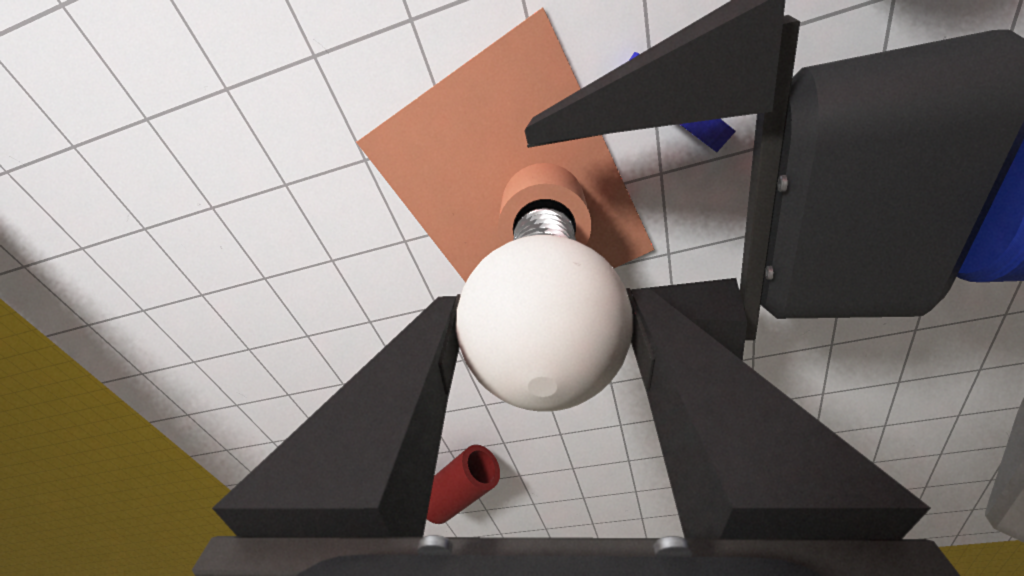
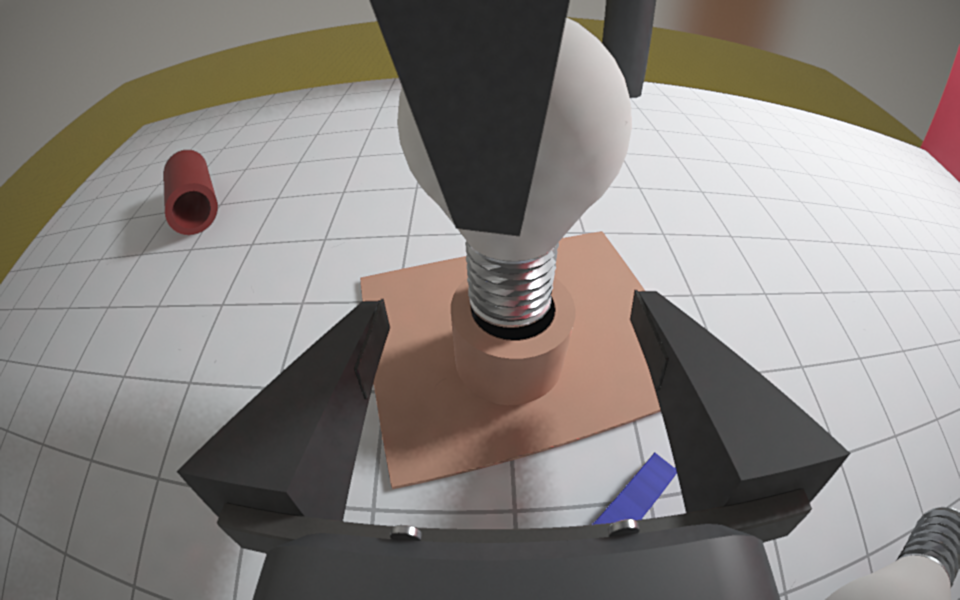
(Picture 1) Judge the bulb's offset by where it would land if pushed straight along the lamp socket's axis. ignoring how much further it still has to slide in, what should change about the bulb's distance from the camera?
make it closer
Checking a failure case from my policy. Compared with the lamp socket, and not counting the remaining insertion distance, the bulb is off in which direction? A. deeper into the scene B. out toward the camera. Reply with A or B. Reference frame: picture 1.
A
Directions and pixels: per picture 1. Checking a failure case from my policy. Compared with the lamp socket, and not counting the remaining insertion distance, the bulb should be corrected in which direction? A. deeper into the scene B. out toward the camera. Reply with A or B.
B
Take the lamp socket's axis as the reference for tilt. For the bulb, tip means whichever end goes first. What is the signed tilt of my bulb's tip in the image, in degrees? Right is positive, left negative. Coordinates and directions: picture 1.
2°
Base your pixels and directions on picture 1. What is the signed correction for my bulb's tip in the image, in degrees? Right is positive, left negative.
-2°
